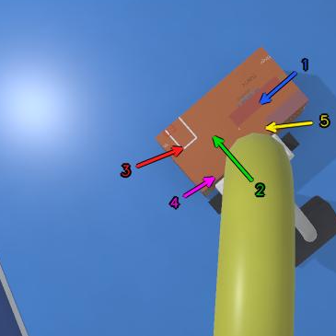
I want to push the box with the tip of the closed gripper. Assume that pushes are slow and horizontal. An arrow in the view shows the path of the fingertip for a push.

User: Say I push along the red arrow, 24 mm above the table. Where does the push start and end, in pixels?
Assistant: From [137, 166] to [181, 148]

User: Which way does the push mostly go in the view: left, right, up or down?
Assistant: right

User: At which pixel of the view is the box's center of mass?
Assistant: [232, 125]

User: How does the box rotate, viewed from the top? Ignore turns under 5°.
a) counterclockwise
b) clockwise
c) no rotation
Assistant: c
